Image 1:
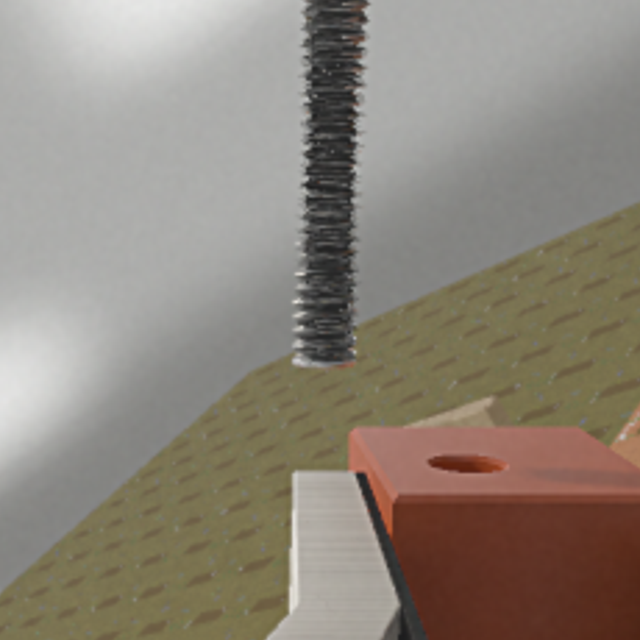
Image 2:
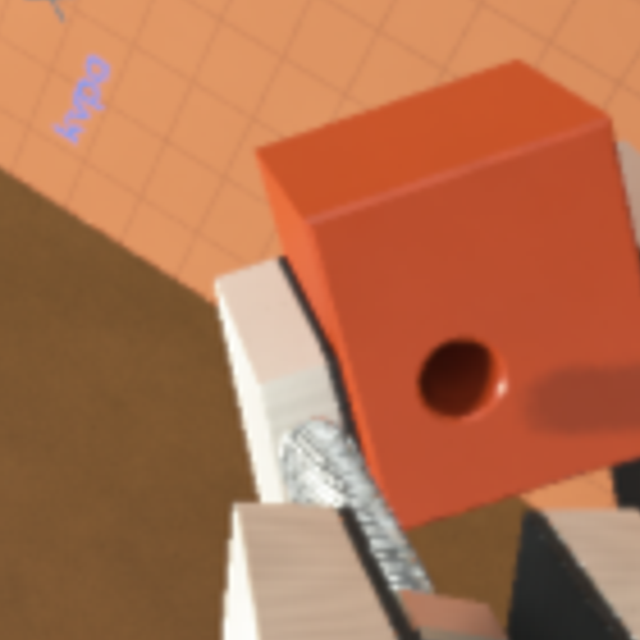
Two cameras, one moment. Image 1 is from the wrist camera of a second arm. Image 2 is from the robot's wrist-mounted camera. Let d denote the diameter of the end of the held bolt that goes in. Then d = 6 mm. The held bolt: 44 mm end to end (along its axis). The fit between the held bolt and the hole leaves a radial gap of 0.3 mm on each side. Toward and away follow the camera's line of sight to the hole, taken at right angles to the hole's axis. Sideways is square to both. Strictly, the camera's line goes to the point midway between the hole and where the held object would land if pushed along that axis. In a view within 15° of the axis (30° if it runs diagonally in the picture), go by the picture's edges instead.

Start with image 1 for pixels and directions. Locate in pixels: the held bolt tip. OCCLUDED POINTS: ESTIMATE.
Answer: (324, 364)
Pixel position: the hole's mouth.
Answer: (467, 463)
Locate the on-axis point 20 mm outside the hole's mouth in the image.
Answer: (481, 240)
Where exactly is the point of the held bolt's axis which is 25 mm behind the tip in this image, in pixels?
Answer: (333, 71)
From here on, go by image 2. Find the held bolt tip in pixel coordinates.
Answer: (314, 453)
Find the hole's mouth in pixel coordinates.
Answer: (461, 380)
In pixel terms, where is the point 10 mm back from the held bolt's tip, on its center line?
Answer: (337, 499)
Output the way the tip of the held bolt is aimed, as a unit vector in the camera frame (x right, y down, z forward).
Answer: [0.00, -0.41, 0.91]
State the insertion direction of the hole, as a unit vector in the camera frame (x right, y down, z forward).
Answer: [0.00, -0.42, 0.91]
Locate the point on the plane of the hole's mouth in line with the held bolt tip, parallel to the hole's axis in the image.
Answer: (296, 416)
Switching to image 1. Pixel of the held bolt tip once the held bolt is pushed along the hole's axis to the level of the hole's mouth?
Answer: (321, 460)
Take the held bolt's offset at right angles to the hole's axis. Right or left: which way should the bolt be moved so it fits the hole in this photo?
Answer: right
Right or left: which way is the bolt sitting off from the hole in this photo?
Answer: left
